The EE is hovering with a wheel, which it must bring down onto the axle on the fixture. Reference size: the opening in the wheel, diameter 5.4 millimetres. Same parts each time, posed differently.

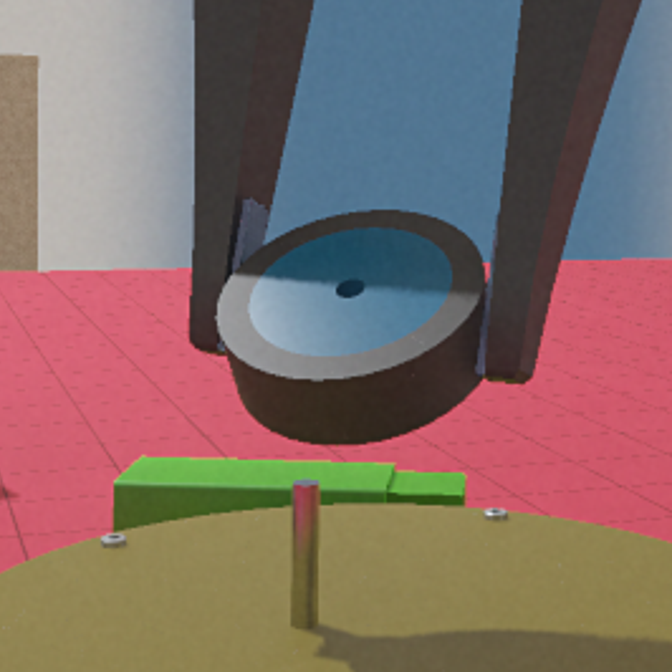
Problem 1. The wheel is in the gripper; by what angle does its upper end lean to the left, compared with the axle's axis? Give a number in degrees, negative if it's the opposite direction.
12

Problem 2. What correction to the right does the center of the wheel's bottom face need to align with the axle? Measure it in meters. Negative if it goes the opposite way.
-0.011

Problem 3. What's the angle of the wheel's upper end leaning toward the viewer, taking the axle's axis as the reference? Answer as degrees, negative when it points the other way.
30

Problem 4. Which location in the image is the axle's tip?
(306, 482)

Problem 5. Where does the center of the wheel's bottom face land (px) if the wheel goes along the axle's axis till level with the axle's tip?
(364, 477)

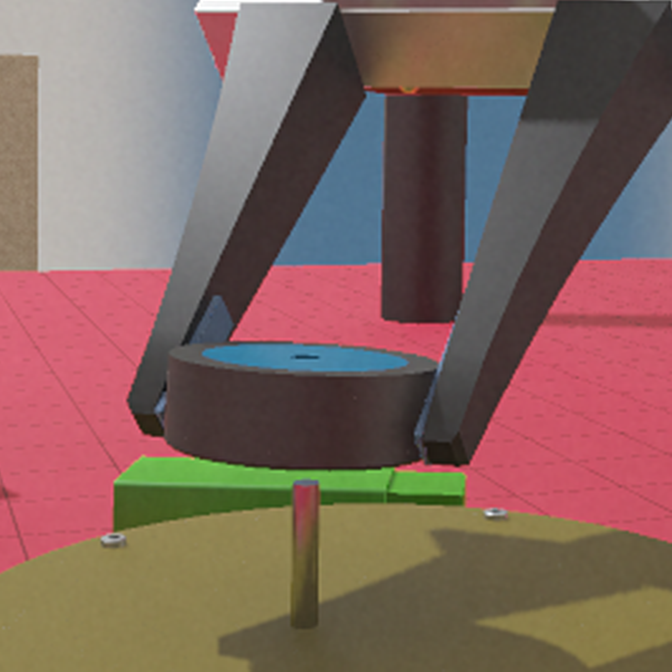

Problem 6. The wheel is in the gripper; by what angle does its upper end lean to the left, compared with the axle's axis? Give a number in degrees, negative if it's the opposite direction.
-3

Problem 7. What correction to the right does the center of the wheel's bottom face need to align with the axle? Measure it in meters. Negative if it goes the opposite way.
0.001

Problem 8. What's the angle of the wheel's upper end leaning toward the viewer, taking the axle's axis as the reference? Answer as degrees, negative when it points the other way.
-2

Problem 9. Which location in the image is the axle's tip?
(306, 482)

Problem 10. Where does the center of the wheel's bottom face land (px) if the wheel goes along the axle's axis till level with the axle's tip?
(300, 486)

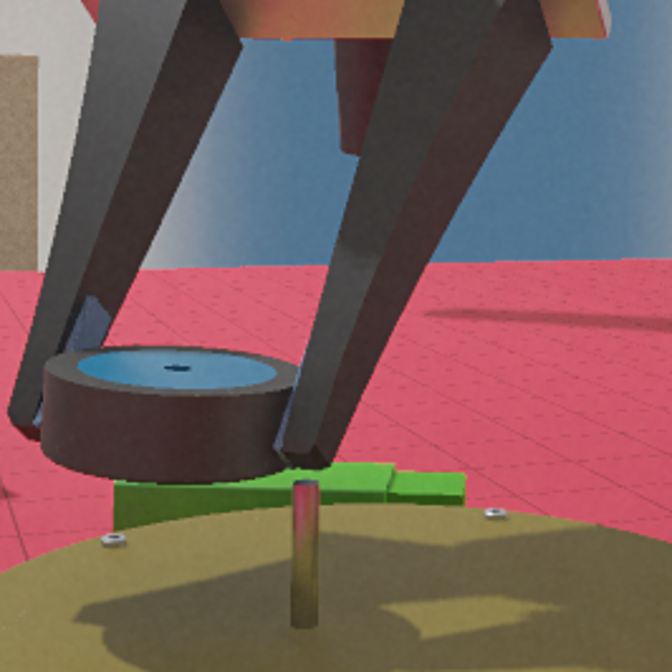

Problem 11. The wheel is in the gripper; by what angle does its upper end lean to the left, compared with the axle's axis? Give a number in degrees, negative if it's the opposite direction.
-3

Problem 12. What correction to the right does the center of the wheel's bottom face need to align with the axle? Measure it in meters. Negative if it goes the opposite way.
0.024

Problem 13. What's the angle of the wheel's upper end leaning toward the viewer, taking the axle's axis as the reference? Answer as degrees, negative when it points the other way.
1

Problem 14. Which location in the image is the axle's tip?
(306, 482)

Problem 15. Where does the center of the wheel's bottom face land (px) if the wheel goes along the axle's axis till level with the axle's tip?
(172, 466)

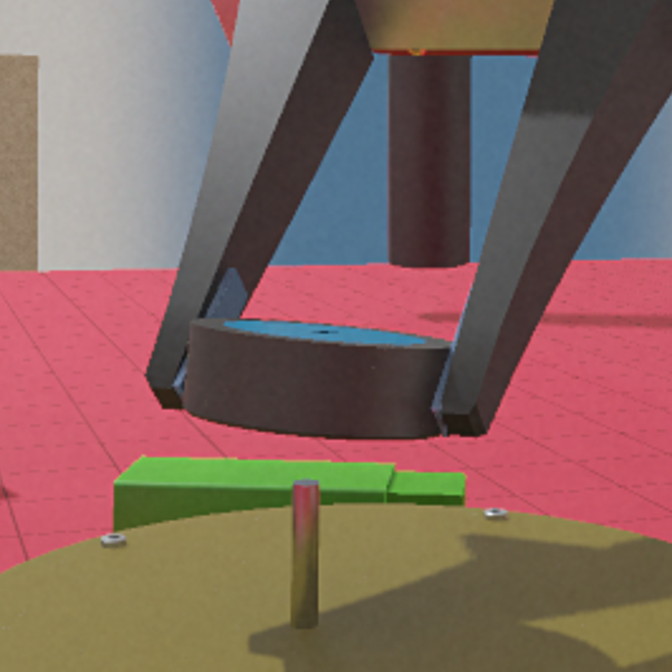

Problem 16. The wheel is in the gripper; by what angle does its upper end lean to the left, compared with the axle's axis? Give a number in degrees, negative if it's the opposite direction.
-5

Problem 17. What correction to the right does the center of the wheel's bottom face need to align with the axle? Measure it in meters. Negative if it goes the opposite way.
-0.002

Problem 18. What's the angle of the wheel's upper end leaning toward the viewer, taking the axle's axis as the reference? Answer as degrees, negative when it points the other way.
-4

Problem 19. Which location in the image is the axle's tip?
(306, 482)

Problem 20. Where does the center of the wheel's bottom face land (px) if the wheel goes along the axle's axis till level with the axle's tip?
(316, 482)

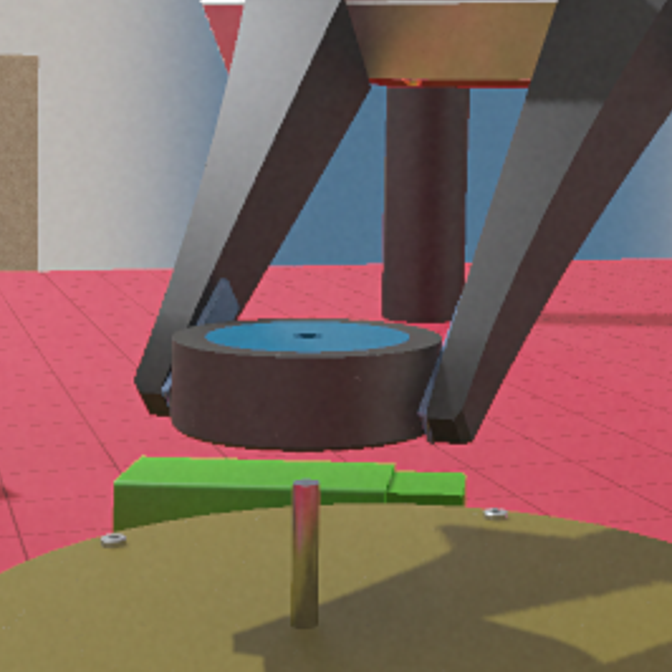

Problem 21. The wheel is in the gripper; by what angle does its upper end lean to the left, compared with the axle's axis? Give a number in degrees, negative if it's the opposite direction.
0

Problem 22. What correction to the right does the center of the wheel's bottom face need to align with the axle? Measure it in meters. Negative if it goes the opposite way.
0.000

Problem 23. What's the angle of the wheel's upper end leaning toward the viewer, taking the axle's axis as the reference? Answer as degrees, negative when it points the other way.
0

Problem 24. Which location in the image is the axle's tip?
(306, 482)

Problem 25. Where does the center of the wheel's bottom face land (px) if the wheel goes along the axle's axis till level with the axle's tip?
(306, 482)

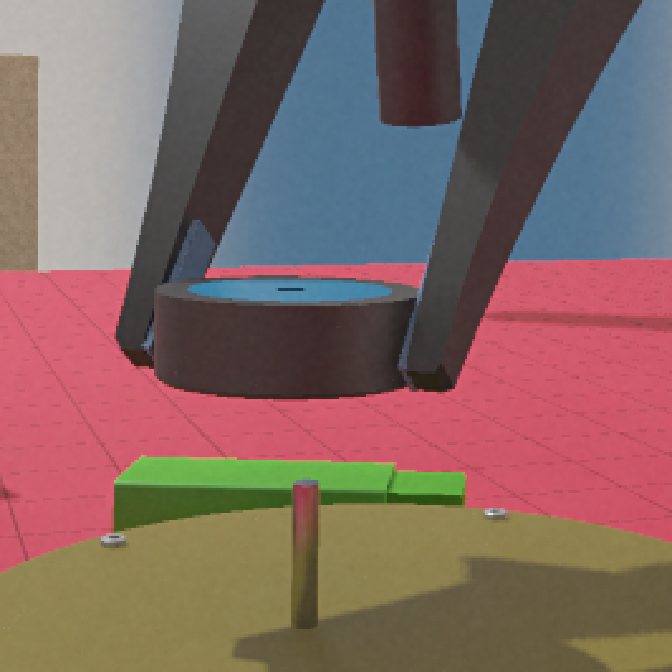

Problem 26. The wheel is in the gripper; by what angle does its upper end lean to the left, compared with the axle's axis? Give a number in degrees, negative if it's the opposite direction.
0

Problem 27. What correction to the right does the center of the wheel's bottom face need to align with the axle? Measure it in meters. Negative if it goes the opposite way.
0.003

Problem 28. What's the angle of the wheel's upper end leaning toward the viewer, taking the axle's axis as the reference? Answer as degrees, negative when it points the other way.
0

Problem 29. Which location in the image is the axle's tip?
(306, 482)

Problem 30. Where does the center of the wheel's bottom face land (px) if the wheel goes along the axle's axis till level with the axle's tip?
(288, 479)

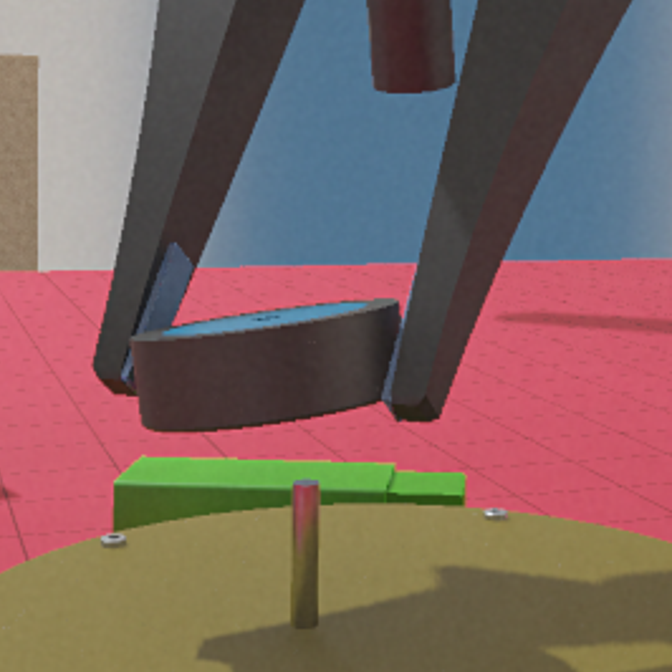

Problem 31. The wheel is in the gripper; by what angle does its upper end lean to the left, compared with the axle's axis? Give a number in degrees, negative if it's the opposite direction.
8

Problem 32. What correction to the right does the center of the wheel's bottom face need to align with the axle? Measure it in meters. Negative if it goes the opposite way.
0.005

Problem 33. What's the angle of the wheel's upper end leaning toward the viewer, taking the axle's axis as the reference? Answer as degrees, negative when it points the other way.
-4

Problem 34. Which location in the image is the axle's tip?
(306, 482)

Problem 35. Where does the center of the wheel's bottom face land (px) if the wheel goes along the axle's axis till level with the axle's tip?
(276, 484)

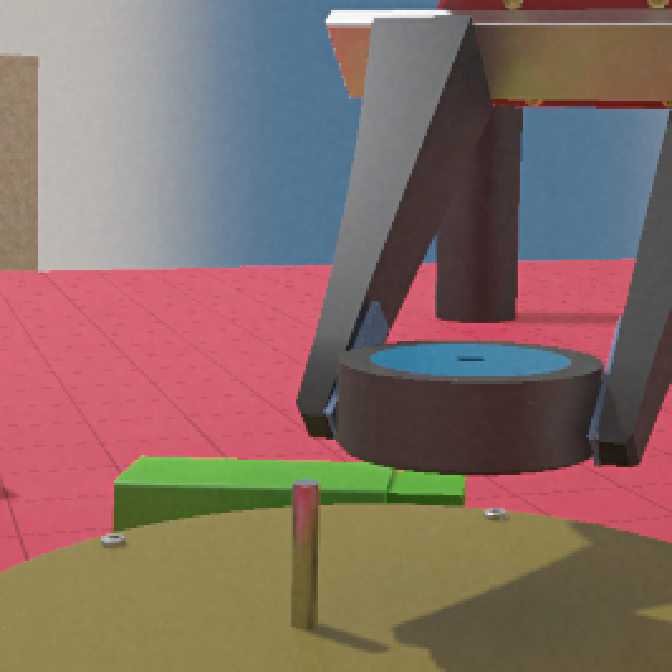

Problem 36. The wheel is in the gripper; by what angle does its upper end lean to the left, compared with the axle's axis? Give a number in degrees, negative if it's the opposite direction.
0

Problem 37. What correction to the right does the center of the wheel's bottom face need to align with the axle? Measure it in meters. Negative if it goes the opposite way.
-0.030

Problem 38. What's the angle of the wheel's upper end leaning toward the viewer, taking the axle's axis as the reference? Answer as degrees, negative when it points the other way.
0

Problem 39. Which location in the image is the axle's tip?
(306, 482)

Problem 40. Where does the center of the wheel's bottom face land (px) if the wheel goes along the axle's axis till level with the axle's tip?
(468, 480)
